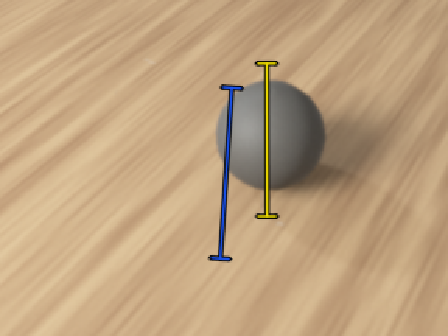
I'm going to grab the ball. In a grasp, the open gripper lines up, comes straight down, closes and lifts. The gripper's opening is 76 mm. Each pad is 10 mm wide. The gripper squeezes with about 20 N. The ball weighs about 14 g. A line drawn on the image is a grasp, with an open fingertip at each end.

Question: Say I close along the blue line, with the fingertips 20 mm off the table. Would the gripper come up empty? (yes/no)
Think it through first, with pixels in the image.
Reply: Open fingertips: (231, 87) and (220, 258)
Way in: clear.
The fingers overlap it by 13 mm from their tips.
They only catch its edge, so the first finger pushes it aside.
Answer: yes
